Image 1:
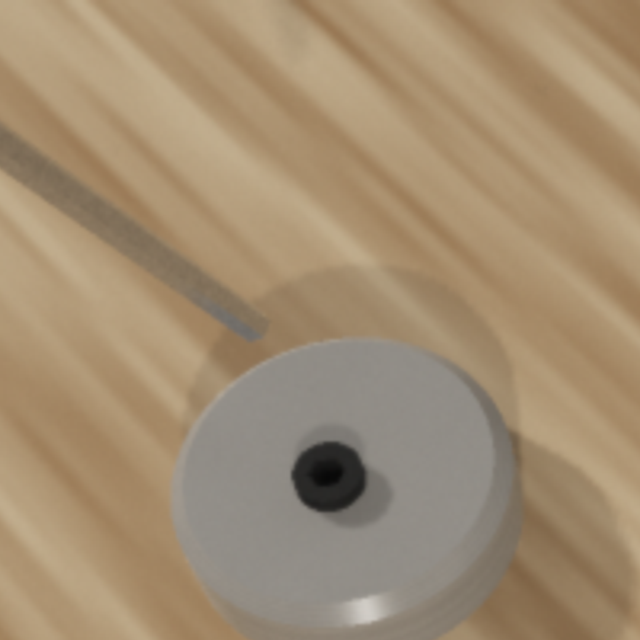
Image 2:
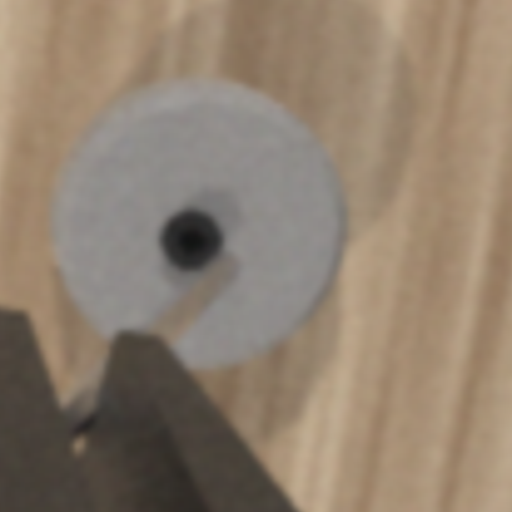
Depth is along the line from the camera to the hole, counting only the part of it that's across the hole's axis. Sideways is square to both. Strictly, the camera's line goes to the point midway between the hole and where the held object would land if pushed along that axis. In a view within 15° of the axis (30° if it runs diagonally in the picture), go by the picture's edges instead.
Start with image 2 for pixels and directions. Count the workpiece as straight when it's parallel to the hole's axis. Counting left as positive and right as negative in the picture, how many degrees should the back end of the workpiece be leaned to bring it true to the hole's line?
-21.0°

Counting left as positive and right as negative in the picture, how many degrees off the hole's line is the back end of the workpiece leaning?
21.0°

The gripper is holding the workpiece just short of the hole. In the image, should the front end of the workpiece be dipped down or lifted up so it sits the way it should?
up

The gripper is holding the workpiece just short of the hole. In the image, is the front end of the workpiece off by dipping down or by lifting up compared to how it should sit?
down

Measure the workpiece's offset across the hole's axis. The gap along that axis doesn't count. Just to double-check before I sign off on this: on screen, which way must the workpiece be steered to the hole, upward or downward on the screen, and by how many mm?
Downward, 3.1 mm

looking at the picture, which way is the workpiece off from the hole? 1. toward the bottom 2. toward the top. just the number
2

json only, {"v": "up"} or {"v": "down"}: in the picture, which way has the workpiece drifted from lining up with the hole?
{"v": "up"}
